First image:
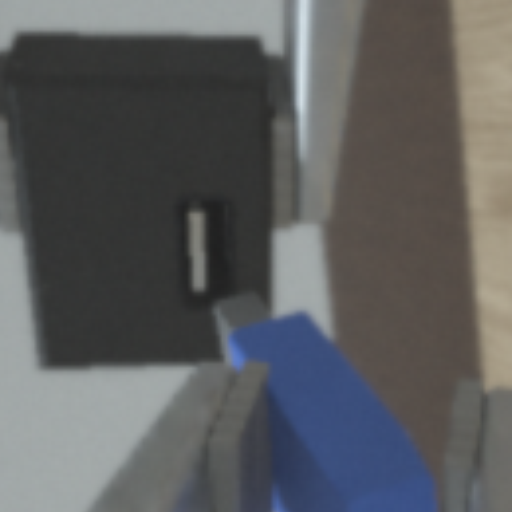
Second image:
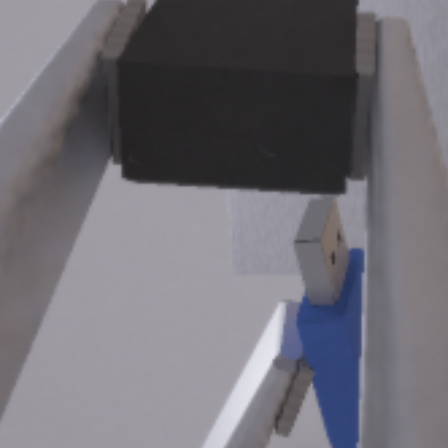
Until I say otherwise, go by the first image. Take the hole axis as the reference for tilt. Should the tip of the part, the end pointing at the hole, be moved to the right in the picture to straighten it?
Yes
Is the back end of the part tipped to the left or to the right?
right
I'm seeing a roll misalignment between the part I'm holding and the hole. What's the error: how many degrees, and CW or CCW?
8° CCW
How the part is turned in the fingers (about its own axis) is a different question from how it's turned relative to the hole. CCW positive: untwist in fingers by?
-8°
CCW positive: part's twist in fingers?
+8°
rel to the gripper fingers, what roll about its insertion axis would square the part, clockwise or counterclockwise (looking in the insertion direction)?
clockwise
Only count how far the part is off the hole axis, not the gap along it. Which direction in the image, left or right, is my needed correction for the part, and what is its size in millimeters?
Left, 3 mm
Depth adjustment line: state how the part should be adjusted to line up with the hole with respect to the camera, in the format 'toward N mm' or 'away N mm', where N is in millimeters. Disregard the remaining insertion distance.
toward 3 mm
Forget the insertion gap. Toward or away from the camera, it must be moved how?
Toward the camera
